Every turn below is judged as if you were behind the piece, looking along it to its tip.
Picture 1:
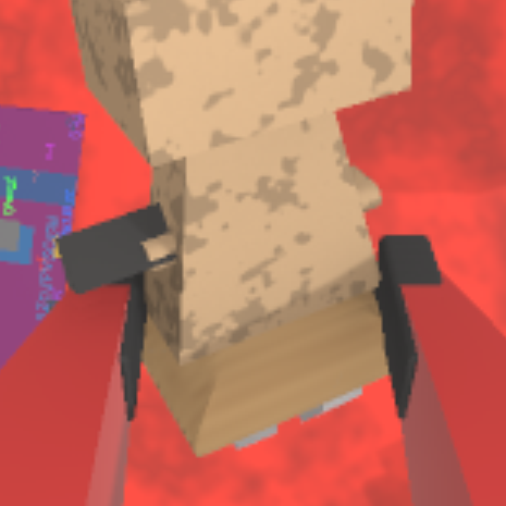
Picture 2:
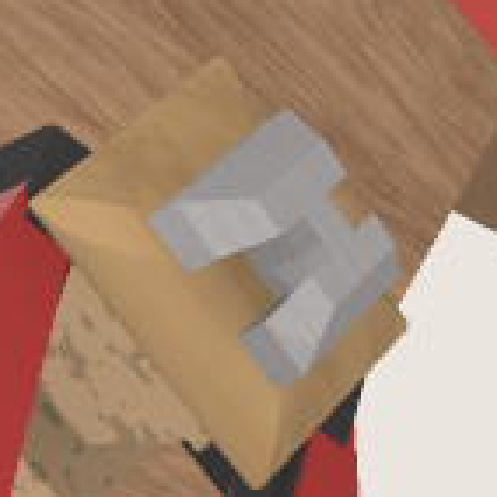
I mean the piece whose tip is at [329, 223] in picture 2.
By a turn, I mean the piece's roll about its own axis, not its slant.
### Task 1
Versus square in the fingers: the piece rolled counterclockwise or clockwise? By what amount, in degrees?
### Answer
25.4 degrees counterclockwise
